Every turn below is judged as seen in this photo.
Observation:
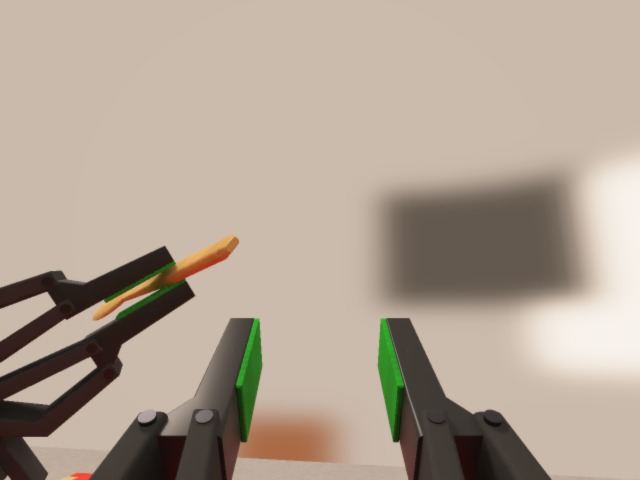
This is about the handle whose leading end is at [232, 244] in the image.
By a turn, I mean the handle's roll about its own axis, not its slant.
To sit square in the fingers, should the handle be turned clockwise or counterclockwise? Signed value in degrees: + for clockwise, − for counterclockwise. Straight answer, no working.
15
